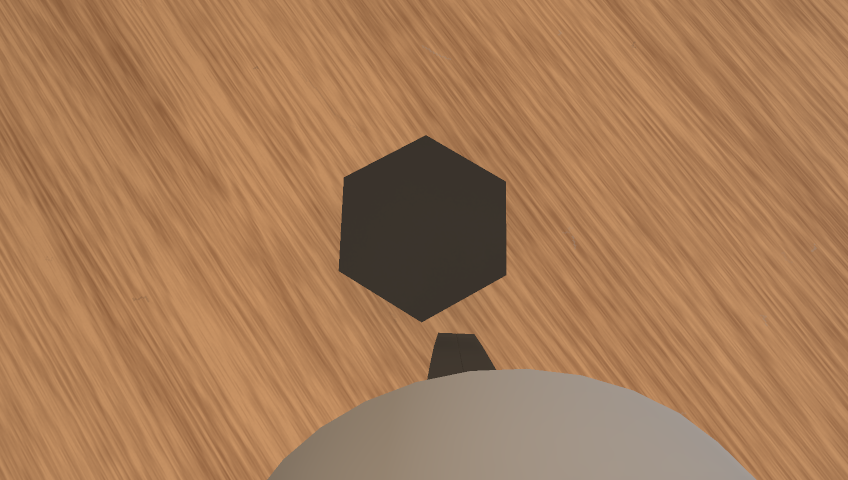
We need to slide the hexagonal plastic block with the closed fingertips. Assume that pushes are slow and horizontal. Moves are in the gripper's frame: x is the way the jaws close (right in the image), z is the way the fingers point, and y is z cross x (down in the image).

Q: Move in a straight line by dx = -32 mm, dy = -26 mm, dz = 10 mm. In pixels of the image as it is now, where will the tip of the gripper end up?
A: (367, 257)

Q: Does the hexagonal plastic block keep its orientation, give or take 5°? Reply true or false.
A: false
